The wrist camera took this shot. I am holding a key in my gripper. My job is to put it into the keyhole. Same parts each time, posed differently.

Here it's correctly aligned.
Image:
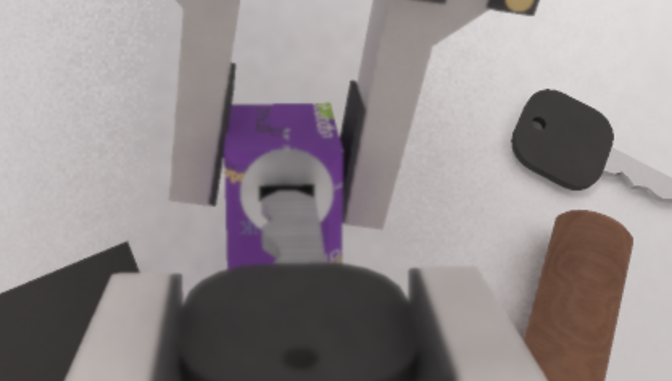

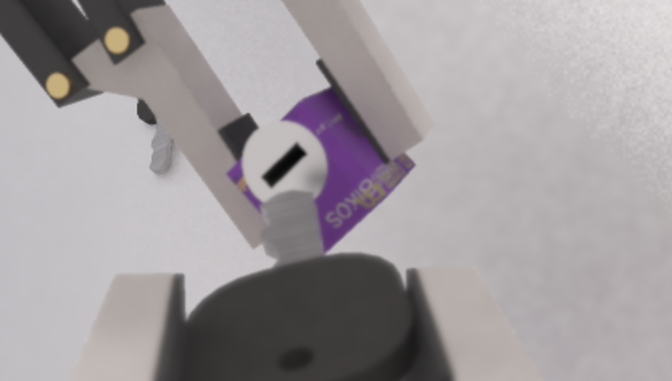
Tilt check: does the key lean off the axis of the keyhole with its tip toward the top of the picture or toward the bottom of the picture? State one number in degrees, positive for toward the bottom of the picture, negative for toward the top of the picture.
-9
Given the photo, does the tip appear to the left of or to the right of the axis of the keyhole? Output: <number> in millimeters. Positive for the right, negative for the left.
2.8
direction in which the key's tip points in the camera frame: [-0.02, -0.20, 0.98]

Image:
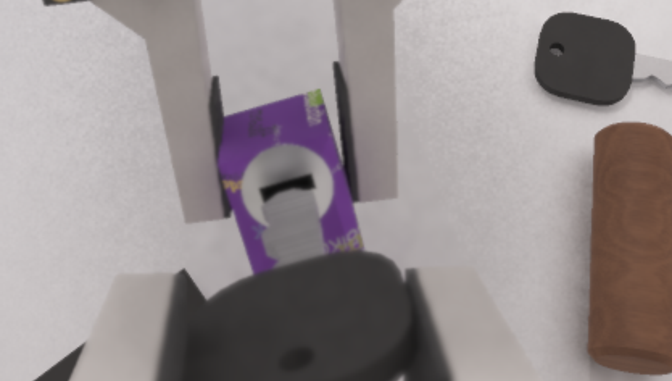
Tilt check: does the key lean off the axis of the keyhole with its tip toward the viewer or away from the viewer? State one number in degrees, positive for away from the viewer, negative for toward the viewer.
0
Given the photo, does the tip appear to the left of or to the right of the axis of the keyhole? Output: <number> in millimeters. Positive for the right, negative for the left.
-0.1
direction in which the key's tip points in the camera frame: [-0.02, -0.20, 0.98]
